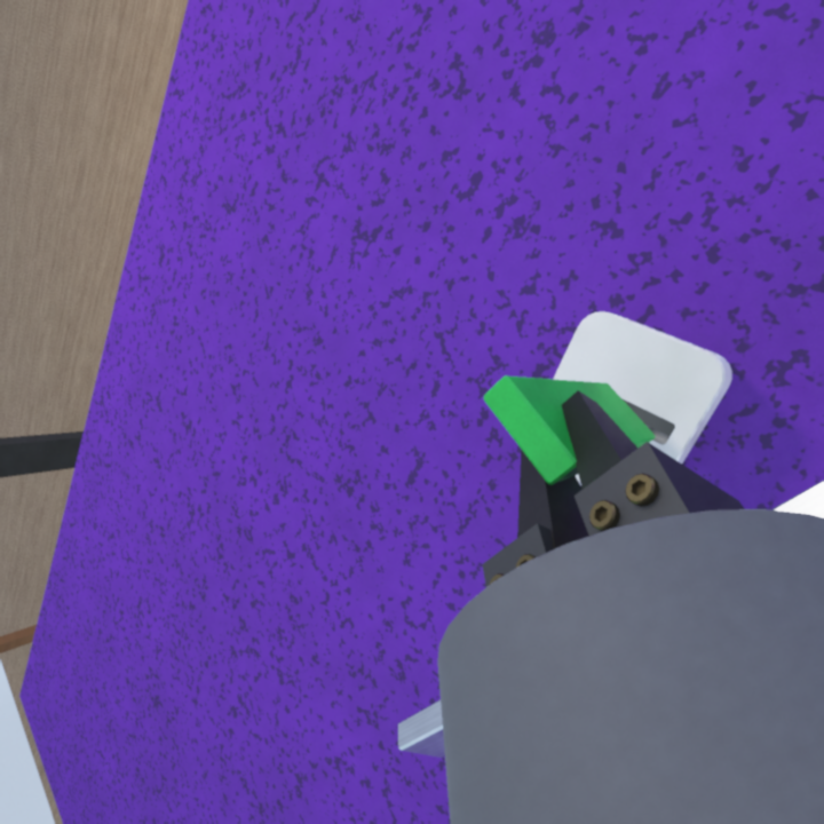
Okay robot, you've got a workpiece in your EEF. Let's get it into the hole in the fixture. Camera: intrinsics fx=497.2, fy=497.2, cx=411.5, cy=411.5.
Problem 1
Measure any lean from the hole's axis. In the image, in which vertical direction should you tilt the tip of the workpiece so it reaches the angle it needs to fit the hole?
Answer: Up

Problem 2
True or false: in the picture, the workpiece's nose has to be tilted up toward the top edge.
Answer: True

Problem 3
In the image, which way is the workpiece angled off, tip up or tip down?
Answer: Tip down

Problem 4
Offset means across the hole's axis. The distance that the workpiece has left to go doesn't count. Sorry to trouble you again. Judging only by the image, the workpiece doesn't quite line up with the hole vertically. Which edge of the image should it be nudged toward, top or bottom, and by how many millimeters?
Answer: Bottom, 1.8 mm

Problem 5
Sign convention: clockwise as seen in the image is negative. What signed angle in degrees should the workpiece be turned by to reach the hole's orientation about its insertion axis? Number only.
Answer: 22.3

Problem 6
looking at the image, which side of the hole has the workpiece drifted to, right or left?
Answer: left

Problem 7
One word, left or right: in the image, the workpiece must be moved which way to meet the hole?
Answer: right

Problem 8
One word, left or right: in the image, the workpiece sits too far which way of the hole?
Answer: left
